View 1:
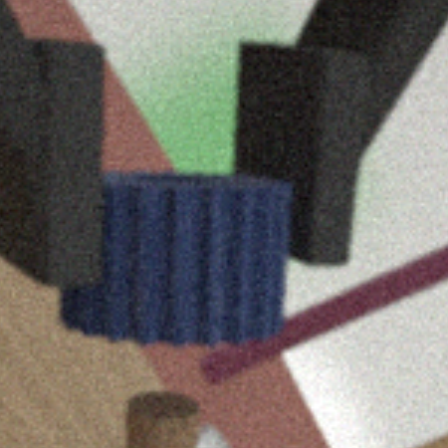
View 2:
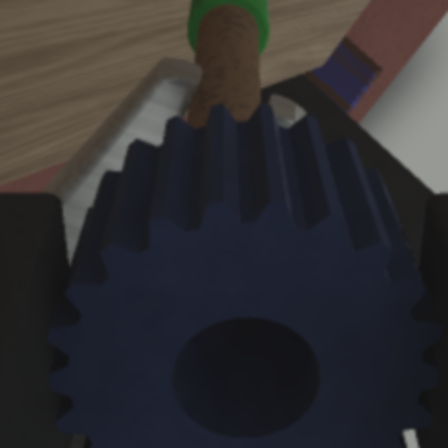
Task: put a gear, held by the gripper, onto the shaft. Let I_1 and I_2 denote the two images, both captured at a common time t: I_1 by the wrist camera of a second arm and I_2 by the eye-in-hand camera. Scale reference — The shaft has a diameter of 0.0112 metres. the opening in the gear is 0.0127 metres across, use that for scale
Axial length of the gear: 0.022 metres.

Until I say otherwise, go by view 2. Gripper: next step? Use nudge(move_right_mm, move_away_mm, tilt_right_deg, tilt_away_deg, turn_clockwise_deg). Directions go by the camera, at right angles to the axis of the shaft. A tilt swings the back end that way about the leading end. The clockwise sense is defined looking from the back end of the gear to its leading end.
nudge(-2.6, 4.1, -1, 6, 0)
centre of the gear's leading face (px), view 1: (171, 321)
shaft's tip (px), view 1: (163, 405)
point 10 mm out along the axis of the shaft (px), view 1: (167, 343)
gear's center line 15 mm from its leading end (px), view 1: (173, 224)
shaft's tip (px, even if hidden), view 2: (220, 219)
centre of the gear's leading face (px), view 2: (241, 250)
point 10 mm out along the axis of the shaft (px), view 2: (217, 269)
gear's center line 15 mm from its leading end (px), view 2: (244, 331)
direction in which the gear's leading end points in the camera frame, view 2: [-0.02, -0.39, 0.92]
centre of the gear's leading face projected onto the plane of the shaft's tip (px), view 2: (241, 191)
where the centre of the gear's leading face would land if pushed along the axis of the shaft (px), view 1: (166, 393)
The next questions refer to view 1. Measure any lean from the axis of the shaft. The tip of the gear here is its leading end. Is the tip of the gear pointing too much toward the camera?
Yes
